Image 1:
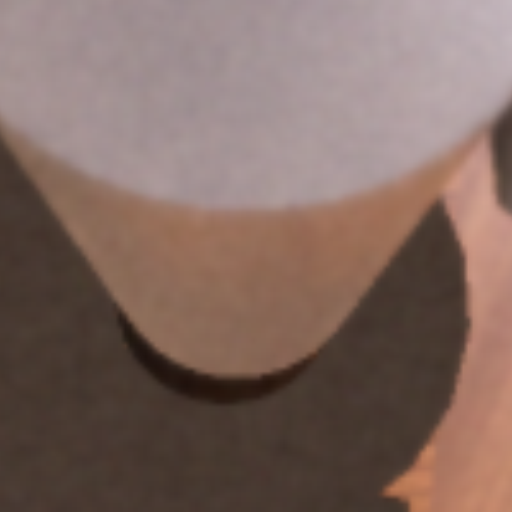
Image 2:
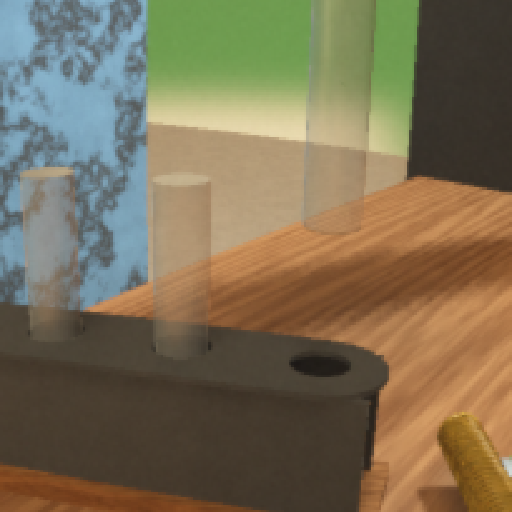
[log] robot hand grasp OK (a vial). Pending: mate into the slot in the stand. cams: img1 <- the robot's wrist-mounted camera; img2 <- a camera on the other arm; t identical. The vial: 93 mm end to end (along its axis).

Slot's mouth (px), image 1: (226, 292)
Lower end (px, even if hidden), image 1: (237, 250)
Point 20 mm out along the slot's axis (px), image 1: (225, 272)
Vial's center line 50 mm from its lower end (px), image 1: (240, 135)
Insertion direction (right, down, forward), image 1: [-0.08, 0.11, 0.99]
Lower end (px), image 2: (331, 228)
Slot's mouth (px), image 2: (320, 363)
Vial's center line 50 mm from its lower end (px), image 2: (341, 45)
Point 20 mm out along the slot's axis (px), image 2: (324, 299)
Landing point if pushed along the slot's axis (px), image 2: (323, 364)
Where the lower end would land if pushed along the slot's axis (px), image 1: (236, 298)
